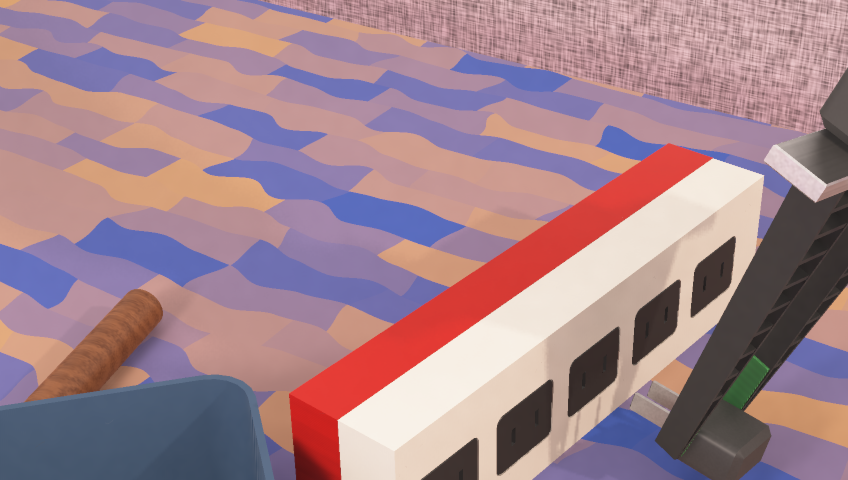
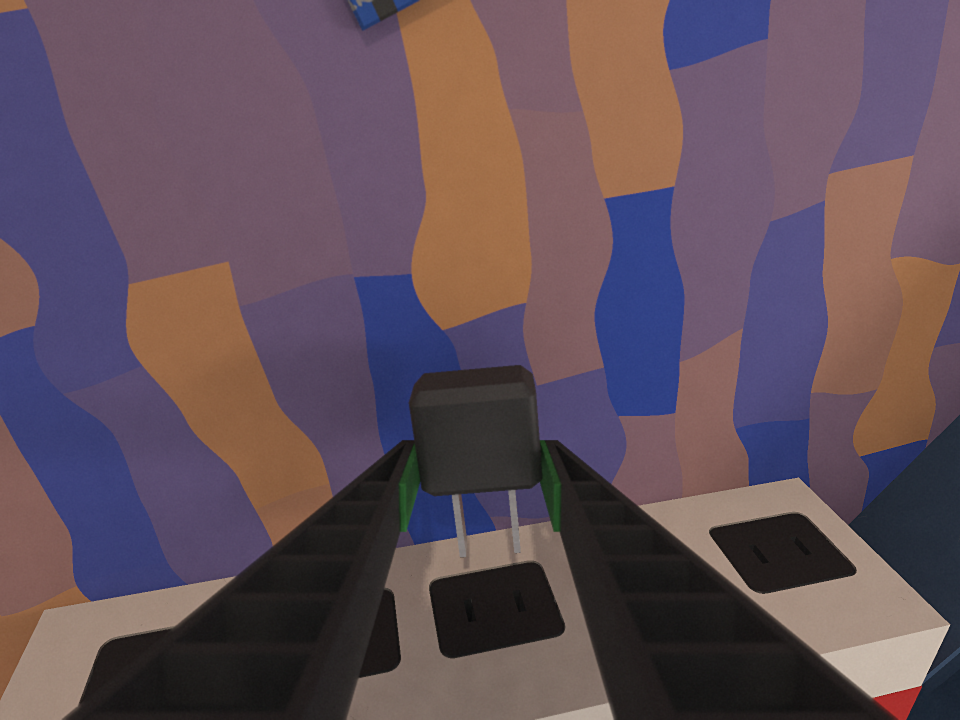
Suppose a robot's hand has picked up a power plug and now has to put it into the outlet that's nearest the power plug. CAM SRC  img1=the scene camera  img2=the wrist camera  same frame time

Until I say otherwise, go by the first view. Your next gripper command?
Tilt the power plug's tail end 6 degrees toward the top of the picture and 8 degrees nearer to the camera, pivoting on its tip. Twist it 12 degrees anticlockwise, as seen from its tail end. Shift the power plug 0.7 mm nearer to the camera. Then guide it straight in.
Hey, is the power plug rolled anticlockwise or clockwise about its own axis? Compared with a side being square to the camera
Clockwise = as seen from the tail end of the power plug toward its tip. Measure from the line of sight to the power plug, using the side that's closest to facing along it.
anticlockwise
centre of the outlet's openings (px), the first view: (594, 372)
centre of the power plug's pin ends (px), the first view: (641, 393)
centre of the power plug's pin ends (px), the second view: (490, 547)
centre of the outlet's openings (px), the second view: (494, 605)
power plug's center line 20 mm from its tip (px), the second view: (482, 473)
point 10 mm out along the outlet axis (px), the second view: (493, 577)
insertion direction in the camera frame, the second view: [0.03, 0.88, 0.48]
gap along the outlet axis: 19.2 mm
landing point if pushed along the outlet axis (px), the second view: (492, 604)
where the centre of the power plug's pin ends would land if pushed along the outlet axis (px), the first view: (595, 372)
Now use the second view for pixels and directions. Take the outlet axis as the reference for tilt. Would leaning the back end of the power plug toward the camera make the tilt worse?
No
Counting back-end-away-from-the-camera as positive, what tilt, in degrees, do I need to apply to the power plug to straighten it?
-9 degrees
